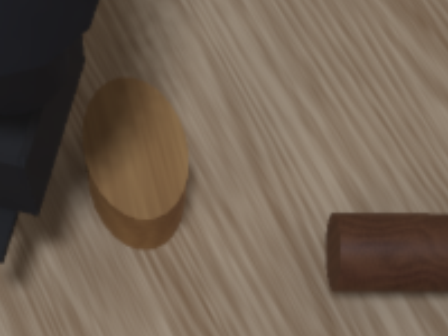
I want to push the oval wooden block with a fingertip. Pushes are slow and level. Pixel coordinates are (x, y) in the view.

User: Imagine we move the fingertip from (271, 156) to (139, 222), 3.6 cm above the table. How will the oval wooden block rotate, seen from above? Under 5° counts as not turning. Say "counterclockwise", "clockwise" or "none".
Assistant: clockwise
